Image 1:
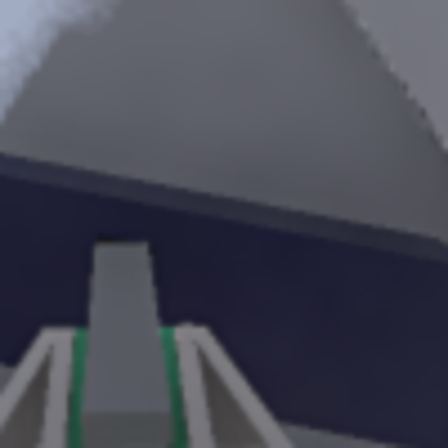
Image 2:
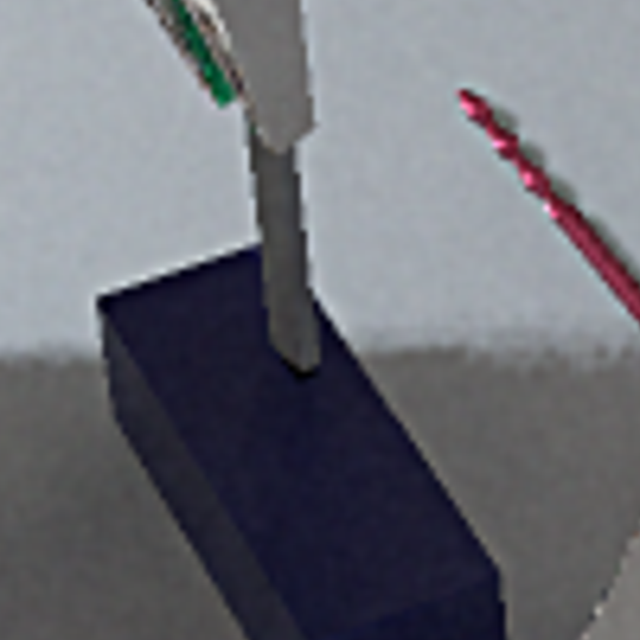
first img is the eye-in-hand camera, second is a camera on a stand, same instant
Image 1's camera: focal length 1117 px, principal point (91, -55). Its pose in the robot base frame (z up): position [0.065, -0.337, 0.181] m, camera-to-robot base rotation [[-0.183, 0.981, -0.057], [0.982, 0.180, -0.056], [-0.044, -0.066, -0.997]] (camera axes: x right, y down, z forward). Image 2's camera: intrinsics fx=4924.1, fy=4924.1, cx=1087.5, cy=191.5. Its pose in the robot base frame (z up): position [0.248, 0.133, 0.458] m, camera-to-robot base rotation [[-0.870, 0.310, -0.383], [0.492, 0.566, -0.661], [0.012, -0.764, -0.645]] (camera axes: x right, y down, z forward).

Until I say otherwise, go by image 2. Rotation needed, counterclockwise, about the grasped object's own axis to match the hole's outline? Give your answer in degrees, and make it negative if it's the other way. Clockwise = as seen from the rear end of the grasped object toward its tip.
-12
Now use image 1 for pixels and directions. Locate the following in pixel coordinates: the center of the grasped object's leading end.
(121, 253)
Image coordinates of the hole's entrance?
(122, 251)
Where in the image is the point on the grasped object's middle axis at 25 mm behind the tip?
(123, 299)
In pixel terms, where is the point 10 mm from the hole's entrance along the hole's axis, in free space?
(121, 267)
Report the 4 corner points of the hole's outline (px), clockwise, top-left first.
(98, 235), (151, 245), (147, 267), (94, 257)
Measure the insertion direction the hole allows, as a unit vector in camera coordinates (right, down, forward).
[0.04, 0.07, 1.00]
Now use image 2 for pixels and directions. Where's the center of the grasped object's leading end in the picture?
(295, 353)
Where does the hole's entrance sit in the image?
(297, 361)
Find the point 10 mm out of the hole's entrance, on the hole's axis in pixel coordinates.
(290, 304)
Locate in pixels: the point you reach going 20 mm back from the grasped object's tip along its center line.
(282, 239)
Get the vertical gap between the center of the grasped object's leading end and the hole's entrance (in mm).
1.4
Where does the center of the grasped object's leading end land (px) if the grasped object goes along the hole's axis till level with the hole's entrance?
(296, 361)
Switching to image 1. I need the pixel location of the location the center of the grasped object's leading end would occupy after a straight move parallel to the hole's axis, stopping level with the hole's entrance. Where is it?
(121, 251)
